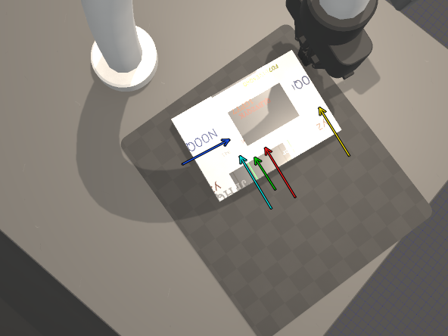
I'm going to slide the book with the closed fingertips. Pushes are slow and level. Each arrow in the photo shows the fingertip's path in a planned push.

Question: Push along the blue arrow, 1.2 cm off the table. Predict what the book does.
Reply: It slides along with almost no turn.

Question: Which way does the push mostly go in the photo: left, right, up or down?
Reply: right

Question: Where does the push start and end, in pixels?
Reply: From (182, 164) to (228, 139)
